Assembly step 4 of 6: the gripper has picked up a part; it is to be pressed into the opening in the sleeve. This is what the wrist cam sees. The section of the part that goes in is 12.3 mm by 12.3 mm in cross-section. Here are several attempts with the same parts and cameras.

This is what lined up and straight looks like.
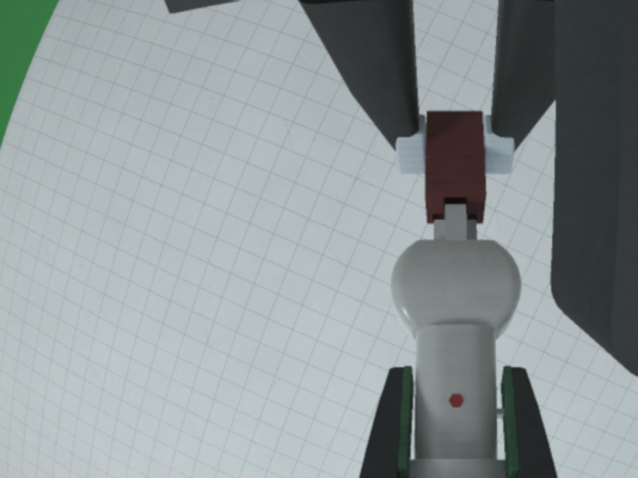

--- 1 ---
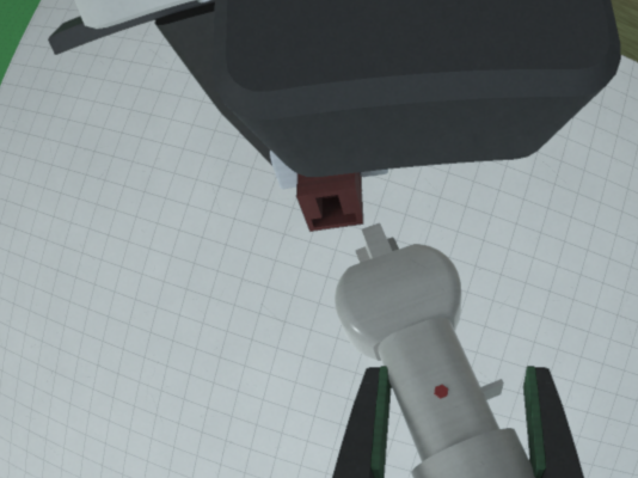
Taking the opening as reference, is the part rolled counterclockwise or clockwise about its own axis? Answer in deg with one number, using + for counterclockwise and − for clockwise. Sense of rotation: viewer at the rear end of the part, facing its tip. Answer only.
0
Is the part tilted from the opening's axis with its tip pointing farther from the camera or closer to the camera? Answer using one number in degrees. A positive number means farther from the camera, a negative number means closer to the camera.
2
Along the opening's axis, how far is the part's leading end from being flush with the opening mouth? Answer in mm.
6 mm

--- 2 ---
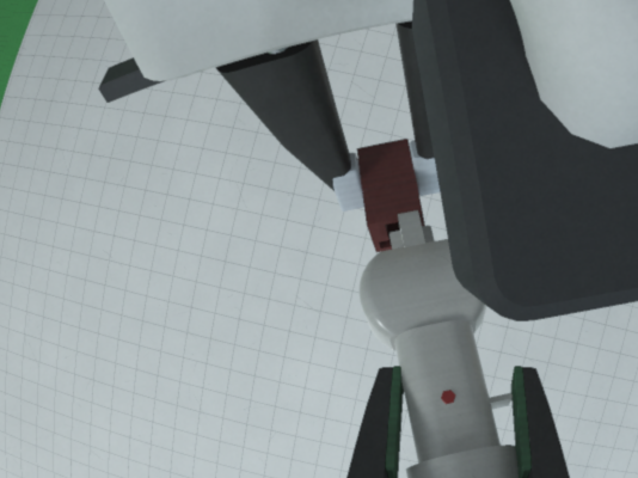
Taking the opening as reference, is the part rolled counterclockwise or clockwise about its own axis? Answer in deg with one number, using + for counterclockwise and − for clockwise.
-2
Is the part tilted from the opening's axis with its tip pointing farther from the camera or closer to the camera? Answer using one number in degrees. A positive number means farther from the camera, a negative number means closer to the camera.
0
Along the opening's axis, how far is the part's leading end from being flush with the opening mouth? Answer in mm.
3 mm

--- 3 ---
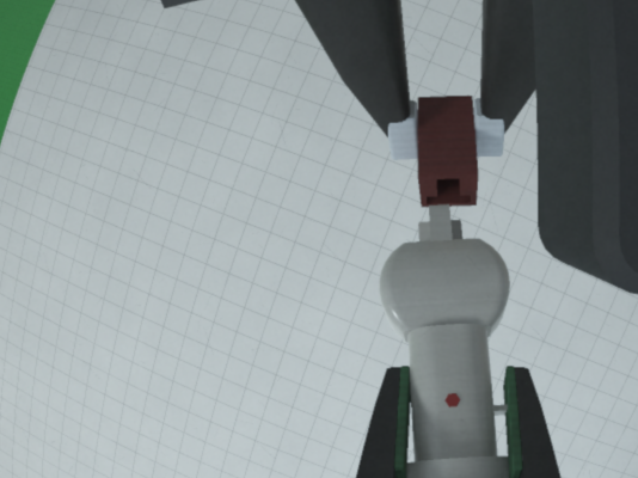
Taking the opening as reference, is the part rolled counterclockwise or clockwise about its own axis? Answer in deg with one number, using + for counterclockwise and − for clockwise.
-1
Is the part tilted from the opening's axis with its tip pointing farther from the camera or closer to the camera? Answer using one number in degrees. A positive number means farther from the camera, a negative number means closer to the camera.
0
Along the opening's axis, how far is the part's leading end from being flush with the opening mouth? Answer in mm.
8 mm

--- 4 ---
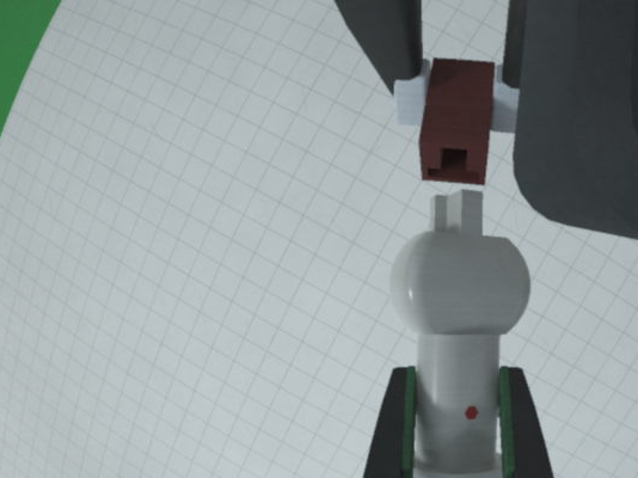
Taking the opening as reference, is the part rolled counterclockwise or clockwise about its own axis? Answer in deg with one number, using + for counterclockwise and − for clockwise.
-25
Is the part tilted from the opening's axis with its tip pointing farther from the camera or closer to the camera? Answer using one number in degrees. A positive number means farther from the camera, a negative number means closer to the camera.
-20
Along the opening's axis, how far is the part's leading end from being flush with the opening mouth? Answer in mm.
5 mm

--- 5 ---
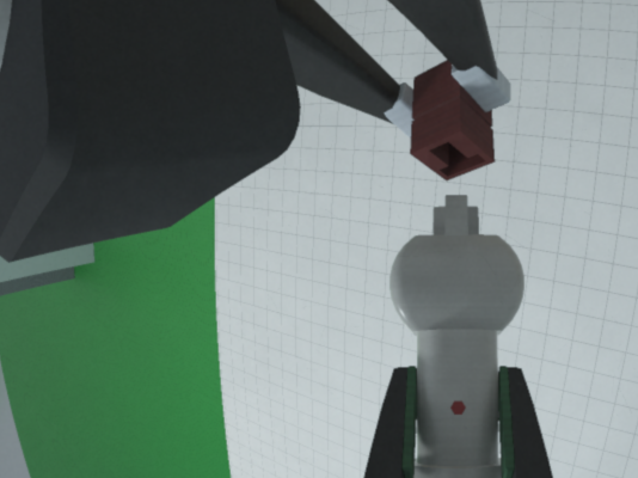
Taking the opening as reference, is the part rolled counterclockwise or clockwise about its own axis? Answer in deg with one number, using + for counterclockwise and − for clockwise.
-36
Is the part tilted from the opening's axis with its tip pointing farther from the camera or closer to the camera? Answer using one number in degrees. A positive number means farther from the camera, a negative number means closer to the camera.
-10
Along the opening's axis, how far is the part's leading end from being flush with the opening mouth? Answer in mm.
13 mm

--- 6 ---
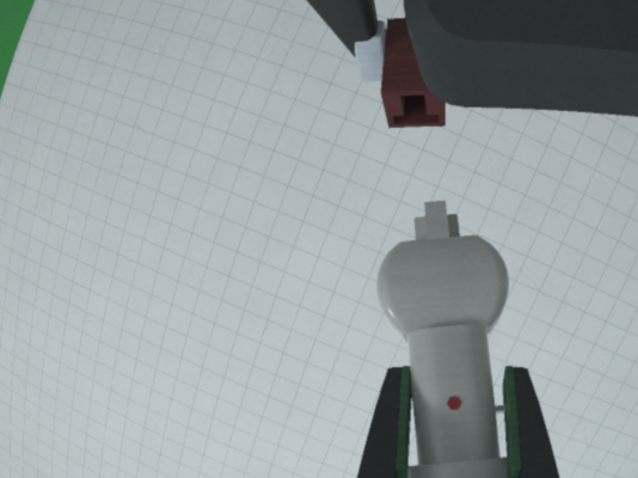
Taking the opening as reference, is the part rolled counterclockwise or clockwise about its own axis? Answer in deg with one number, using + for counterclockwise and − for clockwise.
-2
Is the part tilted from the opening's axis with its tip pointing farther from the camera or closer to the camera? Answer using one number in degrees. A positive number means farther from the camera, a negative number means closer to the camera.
1
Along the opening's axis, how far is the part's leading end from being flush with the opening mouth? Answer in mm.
26 mm

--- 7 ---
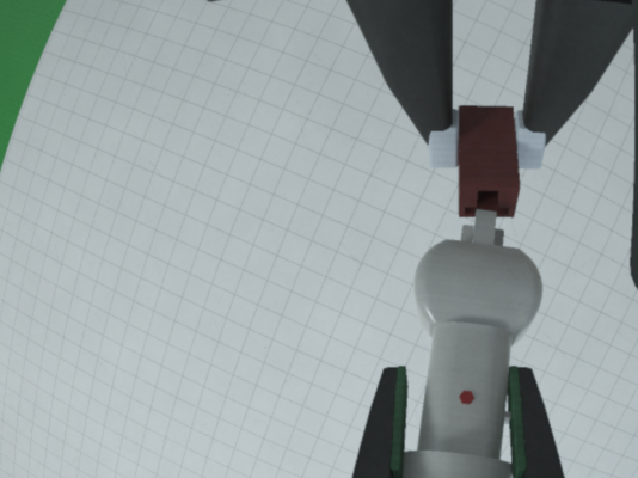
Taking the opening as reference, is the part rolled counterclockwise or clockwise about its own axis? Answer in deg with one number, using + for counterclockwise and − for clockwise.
-2
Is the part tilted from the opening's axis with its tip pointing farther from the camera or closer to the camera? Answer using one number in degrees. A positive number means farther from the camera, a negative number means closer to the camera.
4
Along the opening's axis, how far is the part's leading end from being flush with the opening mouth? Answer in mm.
5 mm
